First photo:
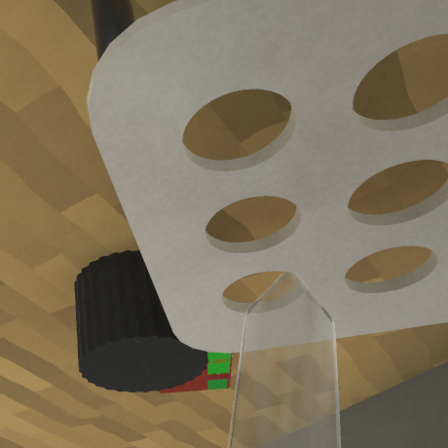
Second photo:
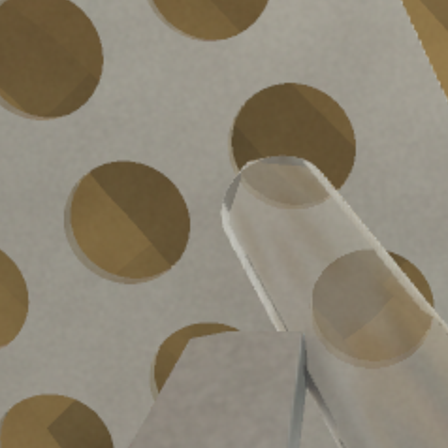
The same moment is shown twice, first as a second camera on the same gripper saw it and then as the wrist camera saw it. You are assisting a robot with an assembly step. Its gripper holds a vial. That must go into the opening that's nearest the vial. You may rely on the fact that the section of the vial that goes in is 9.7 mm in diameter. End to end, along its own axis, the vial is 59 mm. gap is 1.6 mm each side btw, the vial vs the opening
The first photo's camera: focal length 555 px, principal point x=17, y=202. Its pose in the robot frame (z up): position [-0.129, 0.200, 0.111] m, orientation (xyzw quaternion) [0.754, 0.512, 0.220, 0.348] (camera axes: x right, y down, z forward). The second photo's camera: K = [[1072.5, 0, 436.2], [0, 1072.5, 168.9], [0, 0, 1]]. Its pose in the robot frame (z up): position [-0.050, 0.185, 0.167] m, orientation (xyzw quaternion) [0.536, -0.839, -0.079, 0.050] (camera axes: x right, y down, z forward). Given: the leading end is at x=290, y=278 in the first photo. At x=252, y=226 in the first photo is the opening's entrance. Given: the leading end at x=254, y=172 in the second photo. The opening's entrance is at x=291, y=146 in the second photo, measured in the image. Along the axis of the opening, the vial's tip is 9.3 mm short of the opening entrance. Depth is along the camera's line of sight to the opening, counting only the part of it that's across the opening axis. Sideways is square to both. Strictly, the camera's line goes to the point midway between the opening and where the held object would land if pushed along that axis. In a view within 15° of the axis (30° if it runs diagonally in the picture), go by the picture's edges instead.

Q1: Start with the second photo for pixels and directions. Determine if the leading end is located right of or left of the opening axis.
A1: left

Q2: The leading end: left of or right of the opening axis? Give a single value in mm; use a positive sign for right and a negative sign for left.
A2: -2

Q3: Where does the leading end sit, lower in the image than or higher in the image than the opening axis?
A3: lower

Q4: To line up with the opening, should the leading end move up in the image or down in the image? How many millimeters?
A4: 1 mm up

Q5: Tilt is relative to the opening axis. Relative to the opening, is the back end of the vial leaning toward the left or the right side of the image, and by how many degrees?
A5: Toward the right side, 22 degrees

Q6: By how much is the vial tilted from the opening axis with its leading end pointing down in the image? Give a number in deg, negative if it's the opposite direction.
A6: -11

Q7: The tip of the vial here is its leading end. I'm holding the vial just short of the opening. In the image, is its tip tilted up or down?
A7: Up

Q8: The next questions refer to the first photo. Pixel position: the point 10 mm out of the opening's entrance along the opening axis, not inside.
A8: x=271, y=285

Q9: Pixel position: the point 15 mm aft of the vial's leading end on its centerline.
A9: x=286, y=365

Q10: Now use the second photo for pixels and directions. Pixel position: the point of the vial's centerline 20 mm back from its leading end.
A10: x=315, y=265

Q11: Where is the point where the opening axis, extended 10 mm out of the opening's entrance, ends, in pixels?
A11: x=277, y=164

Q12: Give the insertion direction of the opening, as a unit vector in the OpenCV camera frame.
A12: [0.00, -0.19, 0.98]

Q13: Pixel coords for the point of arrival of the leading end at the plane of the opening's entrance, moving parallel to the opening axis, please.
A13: x=269, y=155

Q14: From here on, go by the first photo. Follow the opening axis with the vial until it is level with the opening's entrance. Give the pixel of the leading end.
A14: x=270, y=223
